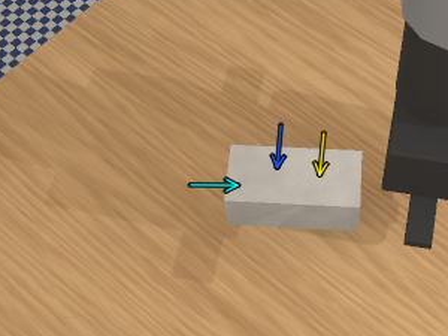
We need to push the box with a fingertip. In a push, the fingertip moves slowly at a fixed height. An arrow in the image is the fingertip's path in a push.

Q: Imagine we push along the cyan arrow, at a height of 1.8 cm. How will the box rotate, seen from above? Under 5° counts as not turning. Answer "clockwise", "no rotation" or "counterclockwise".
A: no rotation
